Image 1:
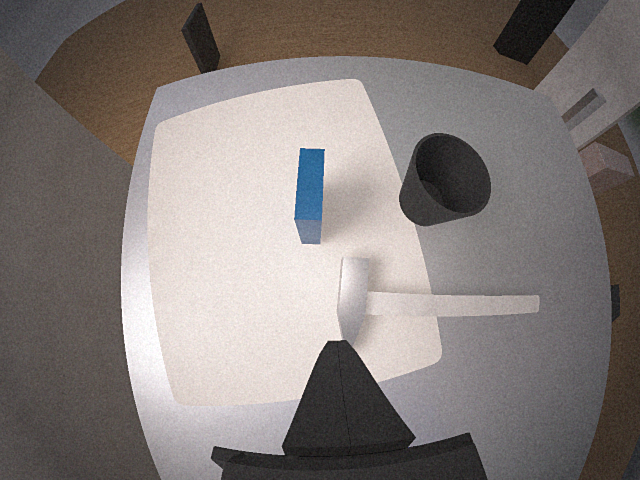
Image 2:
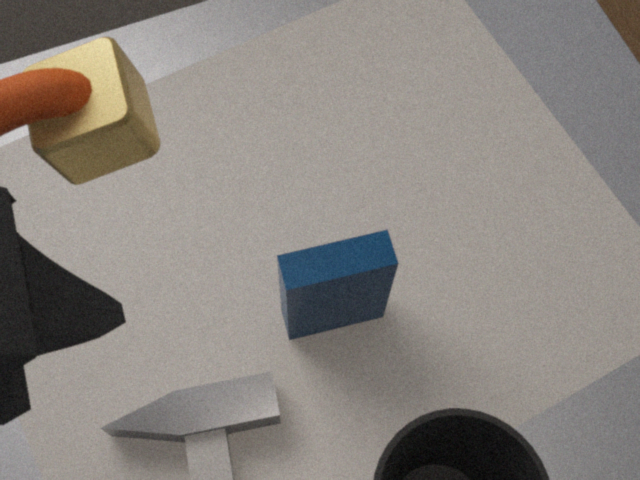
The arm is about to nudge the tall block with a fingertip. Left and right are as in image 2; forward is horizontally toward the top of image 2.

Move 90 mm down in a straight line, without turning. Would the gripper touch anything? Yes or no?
No
